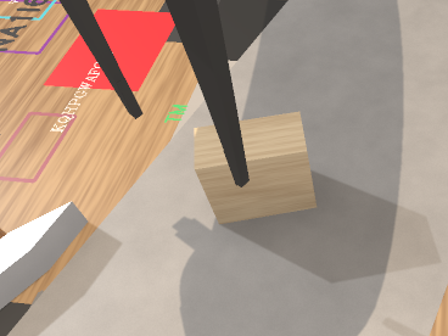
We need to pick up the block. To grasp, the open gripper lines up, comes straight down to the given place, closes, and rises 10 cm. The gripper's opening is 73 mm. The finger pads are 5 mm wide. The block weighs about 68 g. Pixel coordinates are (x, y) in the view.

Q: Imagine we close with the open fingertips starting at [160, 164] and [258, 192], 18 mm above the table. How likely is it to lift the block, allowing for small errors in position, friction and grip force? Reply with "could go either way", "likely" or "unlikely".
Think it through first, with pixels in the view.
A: Way in: a finger hits the block at [249, 152].
Answer: unlikely
